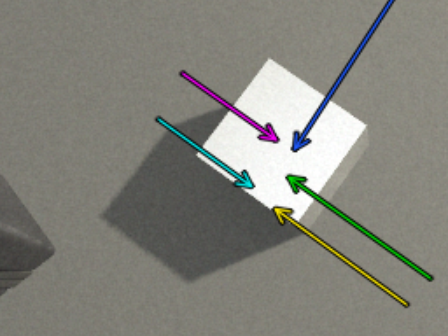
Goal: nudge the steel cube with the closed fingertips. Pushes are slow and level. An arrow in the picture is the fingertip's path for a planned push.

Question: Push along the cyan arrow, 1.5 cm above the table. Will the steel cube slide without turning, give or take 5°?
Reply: No.
